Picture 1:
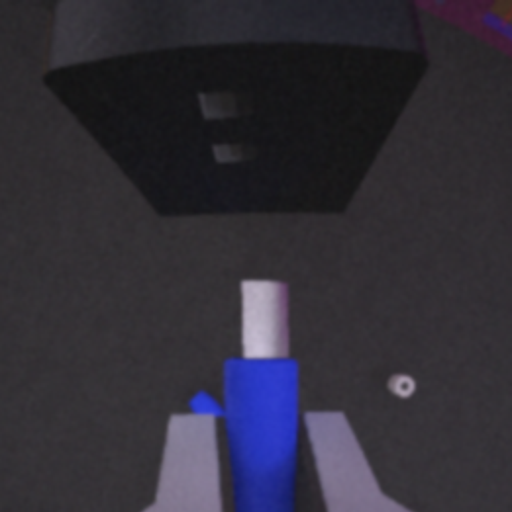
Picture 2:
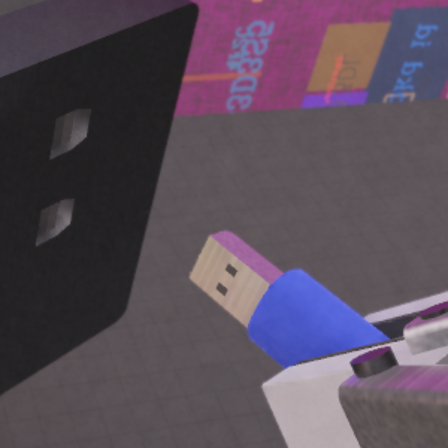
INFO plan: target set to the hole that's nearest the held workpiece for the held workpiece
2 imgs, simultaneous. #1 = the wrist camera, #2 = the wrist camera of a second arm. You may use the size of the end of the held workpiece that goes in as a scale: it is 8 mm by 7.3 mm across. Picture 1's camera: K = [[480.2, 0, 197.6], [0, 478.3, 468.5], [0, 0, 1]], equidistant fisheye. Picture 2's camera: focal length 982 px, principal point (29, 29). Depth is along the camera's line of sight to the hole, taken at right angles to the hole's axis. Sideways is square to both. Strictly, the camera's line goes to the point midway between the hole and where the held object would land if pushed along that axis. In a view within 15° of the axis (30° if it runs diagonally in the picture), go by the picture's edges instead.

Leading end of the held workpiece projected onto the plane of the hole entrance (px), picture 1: (252, 117)
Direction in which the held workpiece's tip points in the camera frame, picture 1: [-0.02, -0.97, -0.24]
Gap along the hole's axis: 29.5 mm
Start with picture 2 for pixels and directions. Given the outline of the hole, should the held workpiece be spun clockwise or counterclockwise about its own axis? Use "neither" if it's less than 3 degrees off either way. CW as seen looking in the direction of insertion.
Counterclockwise
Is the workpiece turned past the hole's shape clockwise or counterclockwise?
clockwise
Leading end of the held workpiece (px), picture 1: (258, 283)
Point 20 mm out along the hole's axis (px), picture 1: (232, 218)
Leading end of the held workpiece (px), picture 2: (211, 251)
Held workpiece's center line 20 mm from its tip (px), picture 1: (260, 409)
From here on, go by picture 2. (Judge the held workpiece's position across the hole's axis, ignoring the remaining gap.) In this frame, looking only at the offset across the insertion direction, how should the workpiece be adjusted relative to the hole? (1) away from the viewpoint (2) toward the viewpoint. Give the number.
2
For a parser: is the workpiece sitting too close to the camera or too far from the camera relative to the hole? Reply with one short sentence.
It is too far from the camera.
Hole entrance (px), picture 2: (71, 131)
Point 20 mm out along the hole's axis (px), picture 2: (156, 201)
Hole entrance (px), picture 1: (227, 105)
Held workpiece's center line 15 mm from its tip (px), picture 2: (289, 315)
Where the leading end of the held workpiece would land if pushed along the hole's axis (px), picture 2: (82, 145)
